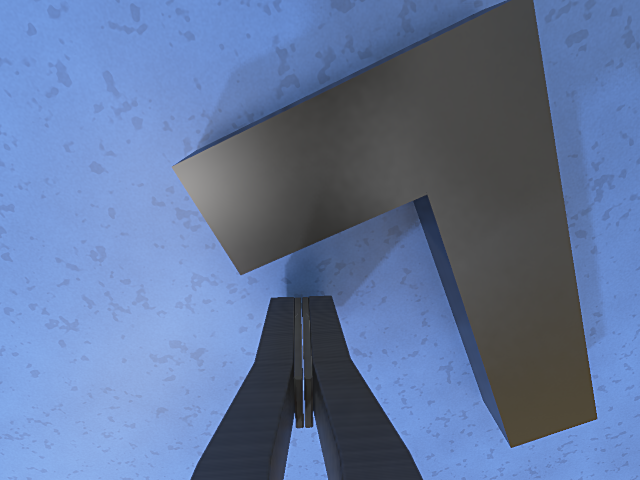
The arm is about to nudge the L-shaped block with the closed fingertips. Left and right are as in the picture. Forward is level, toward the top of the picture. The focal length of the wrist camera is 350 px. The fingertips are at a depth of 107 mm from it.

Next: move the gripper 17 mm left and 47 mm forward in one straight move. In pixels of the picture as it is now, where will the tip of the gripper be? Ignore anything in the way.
(229, 168)

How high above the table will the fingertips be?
7 mm

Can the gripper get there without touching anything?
No.
